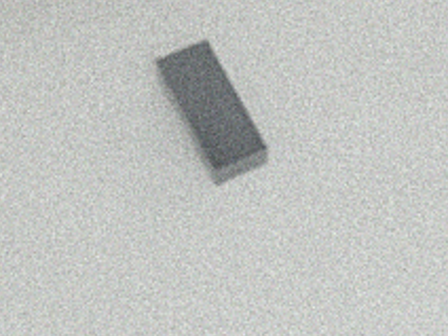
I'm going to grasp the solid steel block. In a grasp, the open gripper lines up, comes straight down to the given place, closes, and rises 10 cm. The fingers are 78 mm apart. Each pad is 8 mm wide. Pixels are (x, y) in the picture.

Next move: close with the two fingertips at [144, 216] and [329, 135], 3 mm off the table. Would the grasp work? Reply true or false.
true
